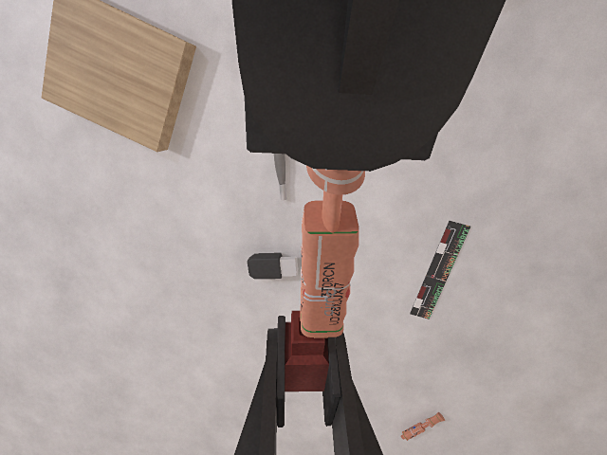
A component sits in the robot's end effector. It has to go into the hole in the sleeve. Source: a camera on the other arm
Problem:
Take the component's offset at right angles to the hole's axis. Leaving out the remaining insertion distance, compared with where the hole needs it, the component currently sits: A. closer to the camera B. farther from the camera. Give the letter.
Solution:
A
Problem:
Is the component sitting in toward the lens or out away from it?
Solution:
in
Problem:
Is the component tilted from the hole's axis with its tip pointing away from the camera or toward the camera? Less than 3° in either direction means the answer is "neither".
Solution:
neither
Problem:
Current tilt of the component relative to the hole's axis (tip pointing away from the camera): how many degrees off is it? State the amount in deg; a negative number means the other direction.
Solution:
+1
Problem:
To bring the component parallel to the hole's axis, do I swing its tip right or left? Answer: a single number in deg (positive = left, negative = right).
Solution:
+1
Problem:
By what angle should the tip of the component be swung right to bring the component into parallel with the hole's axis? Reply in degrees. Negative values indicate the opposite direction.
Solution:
-1
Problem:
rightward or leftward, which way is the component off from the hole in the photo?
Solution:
rightward
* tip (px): (320, 329)
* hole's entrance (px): (307, 325)
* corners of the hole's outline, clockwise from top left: (298, 315), (315, 315), (316, 335), (299, 335)
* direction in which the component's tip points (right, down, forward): [-0.02, 0.74, 0.67]
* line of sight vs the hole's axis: 33°
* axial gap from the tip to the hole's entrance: 2 mm
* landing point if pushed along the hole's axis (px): (319, 334)
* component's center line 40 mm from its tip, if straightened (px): (340, 180)
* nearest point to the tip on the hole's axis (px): (308, 319)
